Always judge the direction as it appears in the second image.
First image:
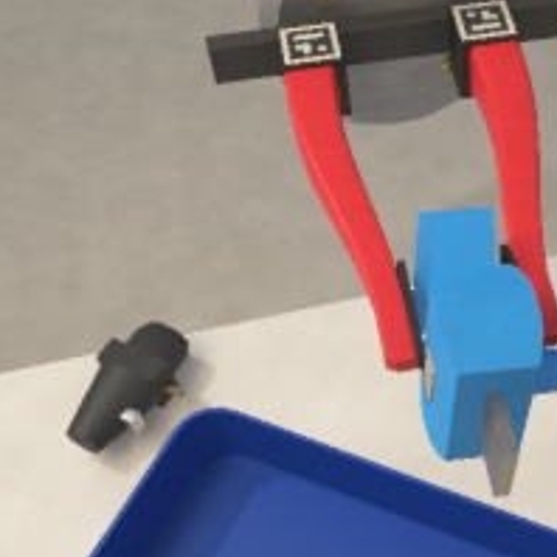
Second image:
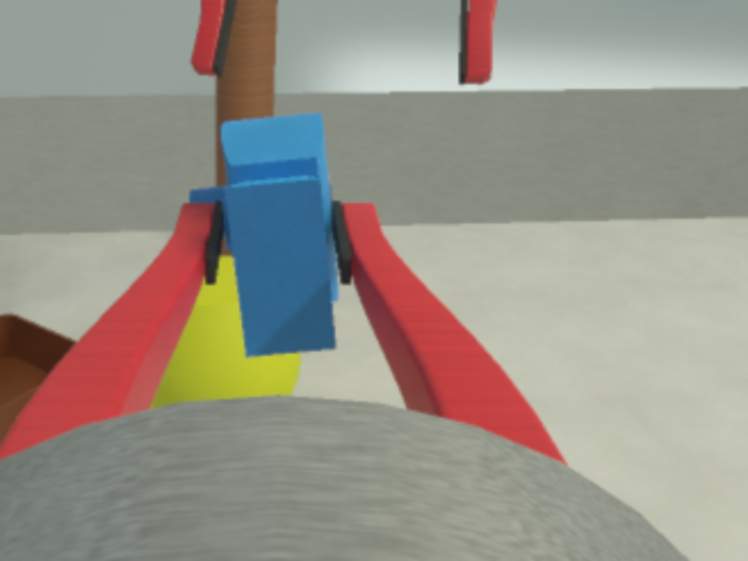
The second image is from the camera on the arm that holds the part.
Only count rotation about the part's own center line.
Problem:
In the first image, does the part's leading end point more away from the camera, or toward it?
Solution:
Toward

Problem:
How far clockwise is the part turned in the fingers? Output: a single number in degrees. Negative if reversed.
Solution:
-5.9
